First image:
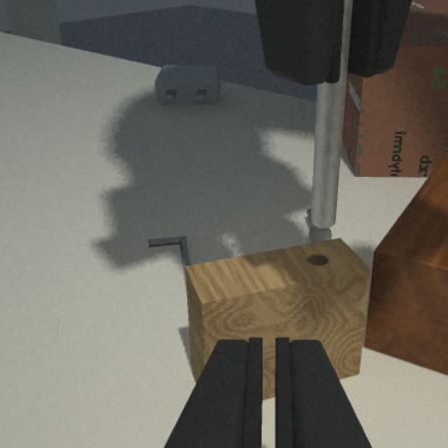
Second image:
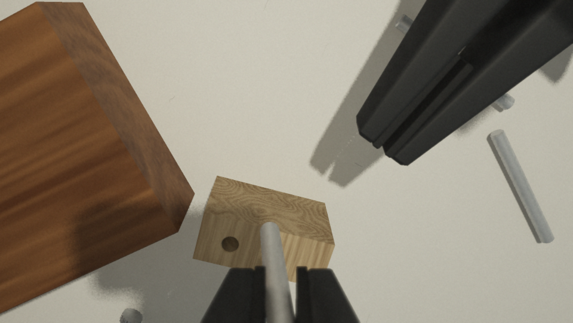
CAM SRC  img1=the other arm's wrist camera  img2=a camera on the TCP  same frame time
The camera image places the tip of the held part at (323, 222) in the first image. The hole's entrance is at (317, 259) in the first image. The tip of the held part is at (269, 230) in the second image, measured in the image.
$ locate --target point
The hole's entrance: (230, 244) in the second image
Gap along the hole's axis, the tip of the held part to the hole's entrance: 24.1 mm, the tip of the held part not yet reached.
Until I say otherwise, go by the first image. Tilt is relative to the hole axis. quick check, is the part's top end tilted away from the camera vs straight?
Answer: no
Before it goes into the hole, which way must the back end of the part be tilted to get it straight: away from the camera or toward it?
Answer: The back end must be tilted 6° away from the camera.
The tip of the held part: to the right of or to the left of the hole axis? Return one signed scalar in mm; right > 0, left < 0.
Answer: 0.9
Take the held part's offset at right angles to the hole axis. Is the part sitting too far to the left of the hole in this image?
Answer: No
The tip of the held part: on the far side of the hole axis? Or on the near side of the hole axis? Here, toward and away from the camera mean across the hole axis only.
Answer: near side
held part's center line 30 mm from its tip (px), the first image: (330, 102)
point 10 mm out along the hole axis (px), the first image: (319, 228)
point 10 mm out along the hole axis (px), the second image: (227, 259)
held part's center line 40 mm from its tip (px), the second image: (278, 300)
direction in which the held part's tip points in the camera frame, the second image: [-0.08, -0.24, 0.97]
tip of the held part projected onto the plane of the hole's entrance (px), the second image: (270, 199)
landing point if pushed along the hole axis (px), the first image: (318, 307)
